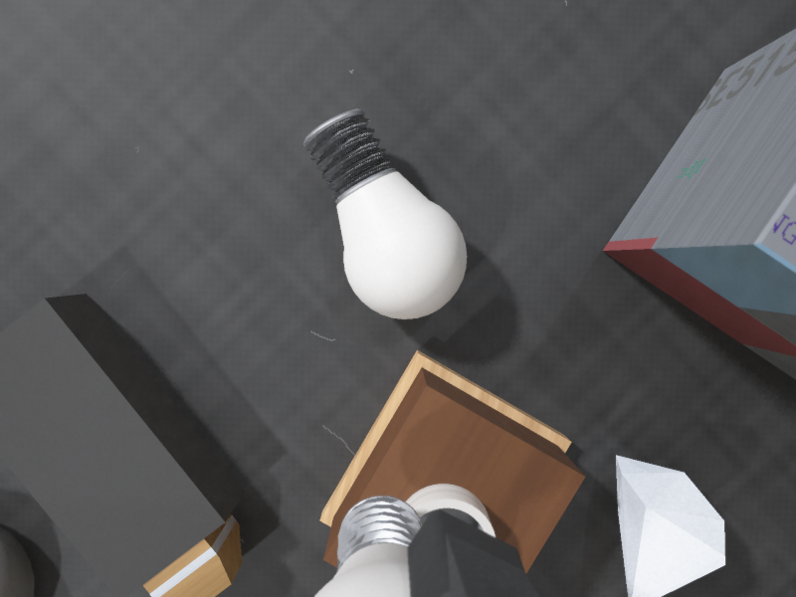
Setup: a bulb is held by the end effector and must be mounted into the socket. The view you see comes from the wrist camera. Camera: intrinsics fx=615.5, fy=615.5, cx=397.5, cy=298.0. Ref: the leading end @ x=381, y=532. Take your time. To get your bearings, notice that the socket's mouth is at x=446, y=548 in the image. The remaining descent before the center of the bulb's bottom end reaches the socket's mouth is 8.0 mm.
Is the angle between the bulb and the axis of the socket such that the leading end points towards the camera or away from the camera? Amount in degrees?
Towards, 8 degrees
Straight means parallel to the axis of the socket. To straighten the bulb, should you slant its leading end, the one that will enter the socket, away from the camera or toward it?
away
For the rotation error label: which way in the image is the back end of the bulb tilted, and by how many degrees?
Right, 2°
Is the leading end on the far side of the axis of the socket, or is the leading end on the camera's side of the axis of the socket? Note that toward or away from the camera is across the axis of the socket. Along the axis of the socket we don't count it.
Camera's side
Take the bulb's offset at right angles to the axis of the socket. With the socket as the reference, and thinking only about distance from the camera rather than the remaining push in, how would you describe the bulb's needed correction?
Further from the camera
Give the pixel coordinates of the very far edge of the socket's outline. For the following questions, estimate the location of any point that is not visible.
x=449, y=588
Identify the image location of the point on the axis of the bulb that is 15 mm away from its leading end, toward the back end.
x=384, y=580
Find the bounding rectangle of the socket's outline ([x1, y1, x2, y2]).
[405, 508, 487, 587]
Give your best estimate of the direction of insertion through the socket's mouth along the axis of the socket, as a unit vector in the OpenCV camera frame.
[-0.01, -0.06, 1.00]
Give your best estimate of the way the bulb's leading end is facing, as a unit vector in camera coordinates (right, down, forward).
[-0.06, -0.19, 0.98]
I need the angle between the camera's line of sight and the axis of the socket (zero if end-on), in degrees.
26 degrees
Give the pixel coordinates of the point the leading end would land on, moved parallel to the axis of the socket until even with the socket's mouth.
x=382, y=515
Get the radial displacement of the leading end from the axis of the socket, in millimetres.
15.3 mm
